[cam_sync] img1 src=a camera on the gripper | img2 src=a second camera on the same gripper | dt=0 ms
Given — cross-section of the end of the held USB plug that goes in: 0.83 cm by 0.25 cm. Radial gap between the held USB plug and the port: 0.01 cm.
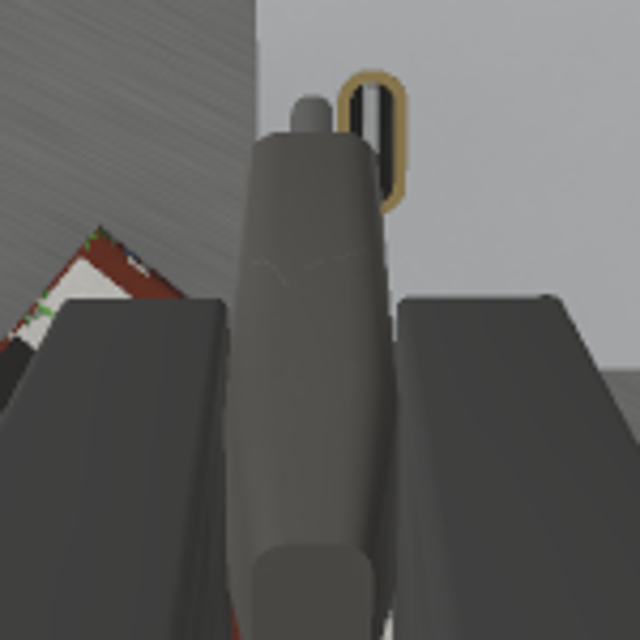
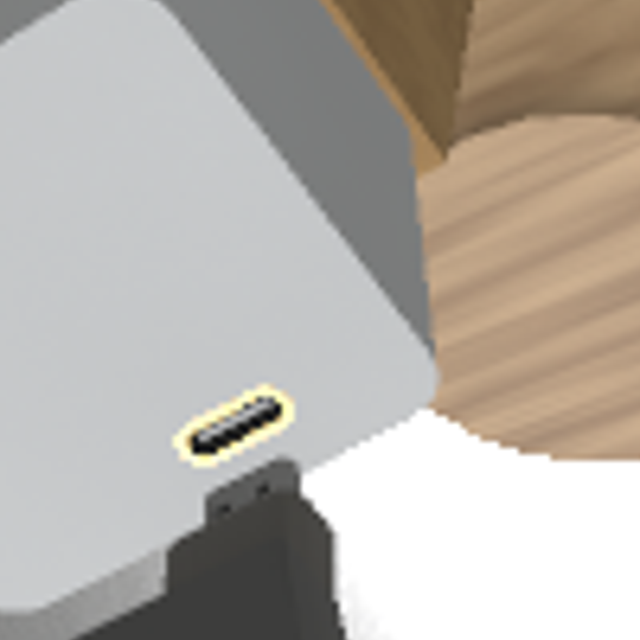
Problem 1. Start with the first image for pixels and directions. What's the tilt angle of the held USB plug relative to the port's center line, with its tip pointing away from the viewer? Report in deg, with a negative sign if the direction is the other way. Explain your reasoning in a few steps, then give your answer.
If it were straight, the held USB plug would be seen about 32° from end-on
It's seen about 32° from end-on
Its tail end leans 32 - 32 = 0°
Answer: 0

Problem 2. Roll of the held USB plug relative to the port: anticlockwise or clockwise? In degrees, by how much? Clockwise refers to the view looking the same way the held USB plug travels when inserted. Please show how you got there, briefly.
Across its tip, its midline runs from [291, 155] to [332, 155]
Matched to the port, that would run from [291, 155] to [332, 155]
So it's rolled about 0°
Answer: 0 degrees

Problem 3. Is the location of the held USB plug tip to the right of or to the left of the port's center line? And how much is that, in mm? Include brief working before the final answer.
Tip at [312, 155], port at [372, 144]
Gap along the axis ≈ 2.7 mm
Pushed straight in, it lands at [312, 131]
Its miss has a component of 59.1 px to the left
Scale that way ≈ 16.13 px/mm
Offset = 59.1 / 16.13 = 3.7 mm
Answer: left, 3.7 mm
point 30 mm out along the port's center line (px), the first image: [392, 552]
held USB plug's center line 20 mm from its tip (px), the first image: [312, 400]
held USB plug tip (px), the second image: [251, 483]
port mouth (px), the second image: [235, 426]
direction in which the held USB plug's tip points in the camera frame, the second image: [-0.01, -0.62, 0.78]
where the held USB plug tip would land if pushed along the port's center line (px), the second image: [252, 461]

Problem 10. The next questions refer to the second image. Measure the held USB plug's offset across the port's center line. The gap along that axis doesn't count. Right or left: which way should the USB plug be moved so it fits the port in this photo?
left

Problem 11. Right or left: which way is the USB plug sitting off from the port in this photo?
right
